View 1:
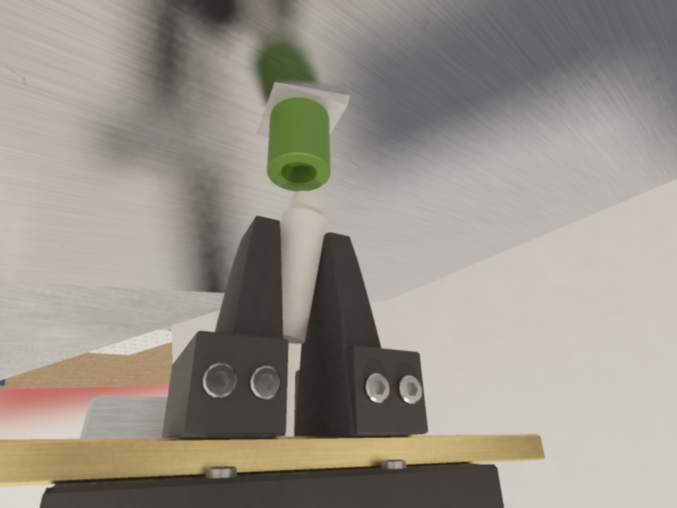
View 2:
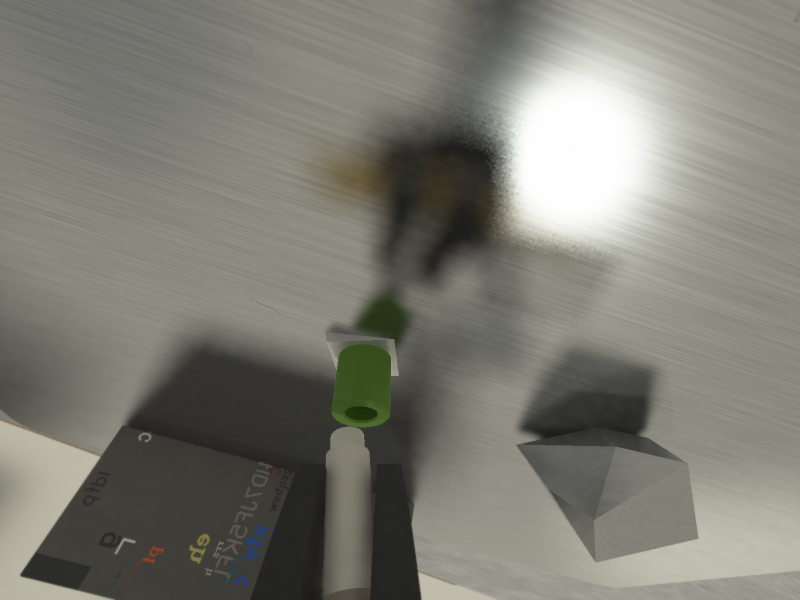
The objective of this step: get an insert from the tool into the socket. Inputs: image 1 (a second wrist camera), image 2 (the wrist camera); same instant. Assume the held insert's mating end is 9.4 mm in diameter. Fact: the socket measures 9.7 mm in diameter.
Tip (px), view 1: (308, 199)
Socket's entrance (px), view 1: (298, 174)
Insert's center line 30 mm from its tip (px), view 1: (286, 305)
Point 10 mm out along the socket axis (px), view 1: (298, 205)
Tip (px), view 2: (347, 435)
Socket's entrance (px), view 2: (360, 415)
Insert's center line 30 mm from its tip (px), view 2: (350, 554)
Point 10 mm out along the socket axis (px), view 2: (358, 448)
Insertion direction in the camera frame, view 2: [0.00, -0.73, 0.68]
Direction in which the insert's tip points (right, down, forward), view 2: [-0.13, -0.63, 0.77]
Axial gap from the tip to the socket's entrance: 6.7 mm
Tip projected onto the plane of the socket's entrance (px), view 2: (349, 413)
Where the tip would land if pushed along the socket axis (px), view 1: (308, 179)

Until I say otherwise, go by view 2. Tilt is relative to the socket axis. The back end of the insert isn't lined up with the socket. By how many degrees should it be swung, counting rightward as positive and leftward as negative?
-6°

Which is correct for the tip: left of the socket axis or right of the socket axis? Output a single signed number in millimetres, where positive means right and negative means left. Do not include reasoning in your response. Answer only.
-3.4

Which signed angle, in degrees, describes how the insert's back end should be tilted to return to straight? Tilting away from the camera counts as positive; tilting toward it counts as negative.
+9°

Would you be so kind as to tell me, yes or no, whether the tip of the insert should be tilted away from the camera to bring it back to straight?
No

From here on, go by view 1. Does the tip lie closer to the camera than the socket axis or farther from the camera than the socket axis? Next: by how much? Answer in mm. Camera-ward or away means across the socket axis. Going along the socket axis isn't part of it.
Farther, 2.0 mm

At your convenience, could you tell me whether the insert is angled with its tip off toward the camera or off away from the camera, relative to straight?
Toward

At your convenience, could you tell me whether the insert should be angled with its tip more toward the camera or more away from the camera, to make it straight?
Away
